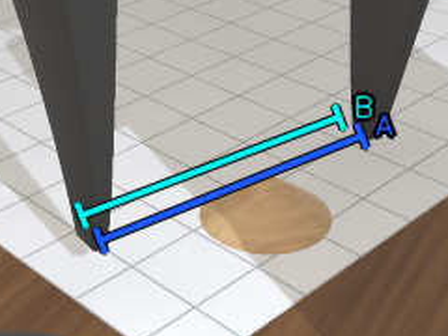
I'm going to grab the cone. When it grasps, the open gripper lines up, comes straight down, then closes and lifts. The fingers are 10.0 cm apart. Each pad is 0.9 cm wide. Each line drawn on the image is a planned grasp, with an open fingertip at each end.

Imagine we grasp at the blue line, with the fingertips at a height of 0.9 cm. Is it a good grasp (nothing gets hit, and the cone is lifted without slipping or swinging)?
No.
